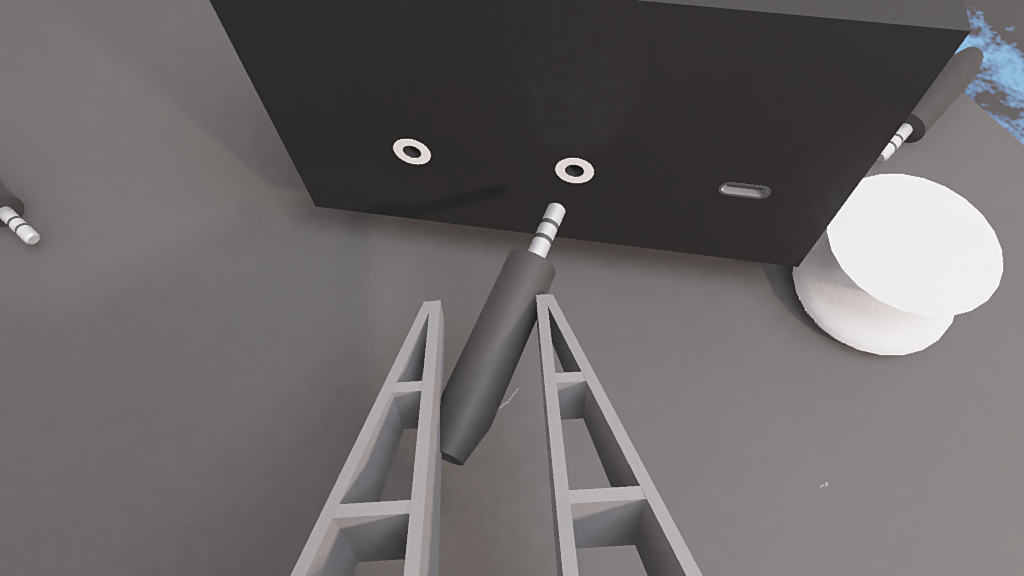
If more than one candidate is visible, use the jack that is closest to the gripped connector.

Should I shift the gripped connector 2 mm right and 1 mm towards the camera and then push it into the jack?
No. Tilt the gripped connector's tail end 12° right, pivoting on its tip. Then make that move, and slide it straight in.
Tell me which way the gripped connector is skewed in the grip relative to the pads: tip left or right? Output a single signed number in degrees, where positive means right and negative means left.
+25
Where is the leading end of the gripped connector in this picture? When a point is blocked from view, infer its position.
(557, 207)
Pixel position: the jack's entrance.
(574, 170)
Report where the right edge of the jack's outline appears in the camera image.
(584, 172)
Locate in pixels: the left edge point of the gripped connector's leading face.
(551, 205)
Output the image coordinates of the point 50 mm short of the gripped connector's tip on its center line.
(449, 447)
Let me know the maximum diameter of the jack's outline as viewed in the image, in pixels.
20 px
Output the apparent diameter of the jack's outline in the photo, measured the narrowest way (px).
12 px
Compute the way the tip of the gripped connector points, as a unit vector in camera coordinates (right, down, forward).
[0.37, -0.82, 0.44]
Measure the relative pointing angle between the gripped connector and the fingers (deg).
29°
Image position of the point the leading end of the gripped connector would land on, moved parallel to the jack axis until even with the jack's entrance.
(563, 171)
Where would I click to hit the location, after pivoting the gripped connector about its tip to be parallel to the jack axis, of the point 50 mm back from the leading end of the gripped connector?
(515, 466)
